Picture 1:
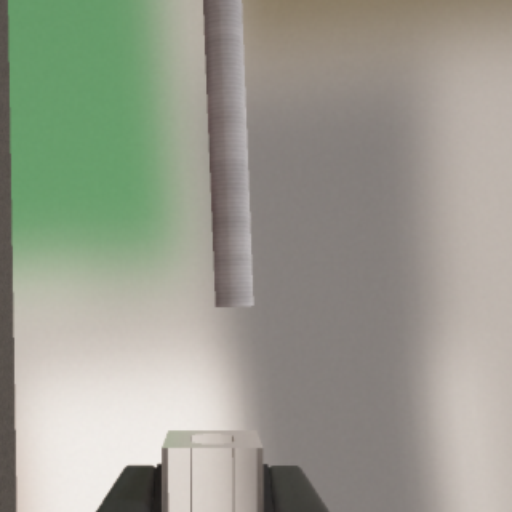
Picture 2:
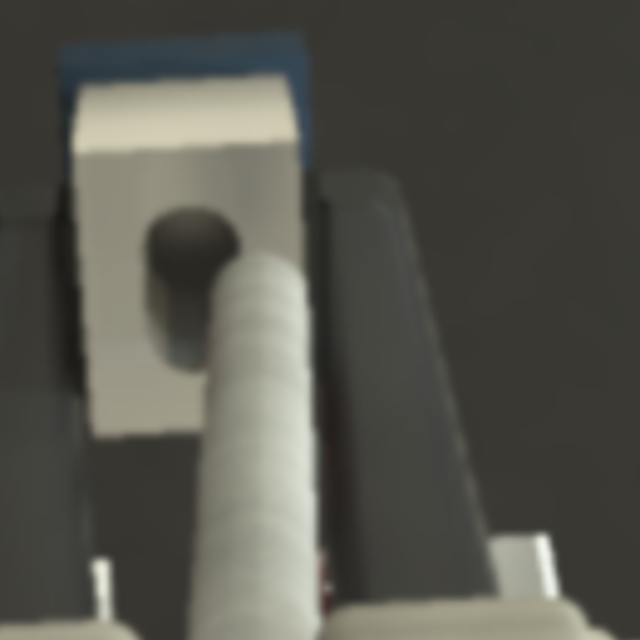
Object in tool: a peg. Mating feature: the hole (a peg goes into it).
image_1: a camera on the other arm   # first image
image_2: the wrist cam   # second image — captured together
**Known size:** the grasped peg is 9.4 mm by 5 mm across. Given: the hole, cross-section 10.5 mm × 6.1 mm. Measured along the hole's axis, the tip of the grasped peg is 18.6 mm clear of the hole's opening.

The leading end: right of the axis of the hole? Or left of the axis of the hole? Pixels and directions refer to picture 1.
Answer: right

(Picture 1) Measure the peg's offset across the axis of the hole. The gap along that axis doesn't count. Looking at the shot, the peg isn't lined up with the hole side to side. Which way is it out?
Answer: Right

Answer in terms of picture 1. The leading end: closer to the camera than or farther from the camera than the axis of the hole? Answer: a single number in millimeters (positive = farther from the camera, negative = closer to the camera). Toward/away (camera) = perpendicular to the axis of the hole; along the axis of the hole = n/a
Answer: 2.5

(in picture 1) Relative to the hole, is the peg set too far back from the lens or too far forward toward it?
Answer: Too far back from the lens, 2.5 mm.

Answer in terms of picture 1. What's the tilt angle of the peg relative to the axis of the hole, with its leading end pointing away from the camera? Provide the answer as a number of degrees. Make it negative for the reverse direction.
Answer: 1

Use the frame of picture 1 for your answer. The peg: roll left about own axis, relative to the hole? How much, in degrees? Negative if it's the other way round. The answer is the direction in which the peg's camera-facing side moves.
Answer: 7
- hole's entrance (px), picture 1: (212, 438)
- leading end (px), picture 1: (234, 306)
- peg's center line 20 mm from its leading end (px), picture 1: (229, 165)
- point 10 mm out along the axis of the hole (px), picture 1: (211, 367)
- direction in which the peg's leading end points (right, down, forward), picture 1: [0.04, 1.00, 0.06]
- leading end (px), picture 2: (256, 338)
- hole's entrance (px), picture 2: (193, 290)
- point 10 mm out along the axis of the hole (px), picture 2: (195, 339)
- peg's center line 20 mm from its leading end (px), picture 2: (253, 471)
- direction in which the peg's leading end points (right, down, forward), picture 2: [0.00, -0.37, 0.93]
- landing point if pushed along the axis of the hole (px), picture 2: (246, 247)
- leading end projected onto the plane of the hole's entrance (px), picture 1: (234, 436)

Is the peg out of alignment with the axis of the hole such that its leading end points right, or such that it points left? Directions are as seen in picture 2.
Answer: right

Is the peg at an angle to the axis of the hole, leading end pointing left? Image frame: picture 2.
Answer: no

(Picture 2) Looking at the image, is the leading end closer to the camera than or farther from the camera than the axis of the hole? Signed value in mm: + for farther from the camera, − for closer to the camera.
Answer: -2.4

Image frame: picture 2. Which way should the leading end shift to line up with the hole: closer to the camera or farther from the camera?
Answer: farther

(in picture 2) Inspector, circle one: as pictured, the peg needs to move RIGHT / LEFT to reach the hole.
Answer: Left

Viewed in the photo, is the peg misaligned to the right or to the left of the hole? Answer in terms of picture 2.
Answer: Right
